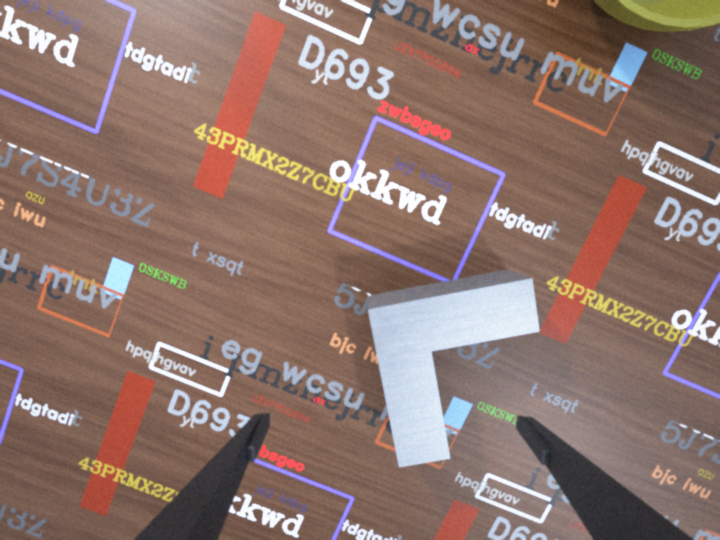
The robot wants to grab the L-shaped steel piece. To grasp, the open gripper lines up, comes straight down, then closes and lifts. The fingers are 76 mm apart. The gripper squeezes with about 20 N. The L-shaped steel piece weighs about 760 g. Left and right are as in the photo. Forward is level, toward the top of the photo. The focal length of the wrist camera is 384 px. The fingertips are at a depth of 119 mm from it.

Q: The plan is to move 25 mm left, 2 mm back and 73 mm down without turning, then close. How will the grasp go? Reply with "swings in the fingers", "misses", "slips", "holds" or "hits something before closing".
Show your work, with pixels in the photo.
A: Open fingertips: (255, 346) and (407, 348)
Their height above the table: 17 mm
Way in: a finger hits the L-shaped steel piece at (414, 354).
Answer: hits something before closing

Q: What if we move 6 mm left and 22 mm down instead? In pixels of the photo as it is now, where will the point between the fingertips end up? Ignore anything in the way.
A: (371, 388)

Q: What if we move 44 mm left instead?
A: (251, 420)
